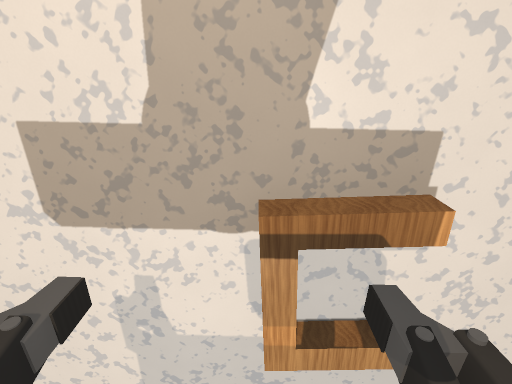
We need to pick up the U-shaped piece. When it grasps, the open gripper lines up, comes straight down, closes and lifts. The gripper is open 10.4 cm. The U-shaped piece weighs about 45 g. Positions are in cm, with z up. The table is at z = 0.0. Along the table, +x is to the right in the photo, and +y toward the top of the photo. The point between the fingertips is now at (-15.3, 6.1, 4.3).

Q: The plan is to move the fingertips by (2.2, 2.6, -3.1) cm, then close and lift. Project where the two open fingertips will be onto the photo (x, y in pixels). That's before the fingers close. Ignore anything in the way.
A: (163, 195) and (397, 201)

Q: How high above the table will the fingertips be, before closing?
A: 1.2 cm

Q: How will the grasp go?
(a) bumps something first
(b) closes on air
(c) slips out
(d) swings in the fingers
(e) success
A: a
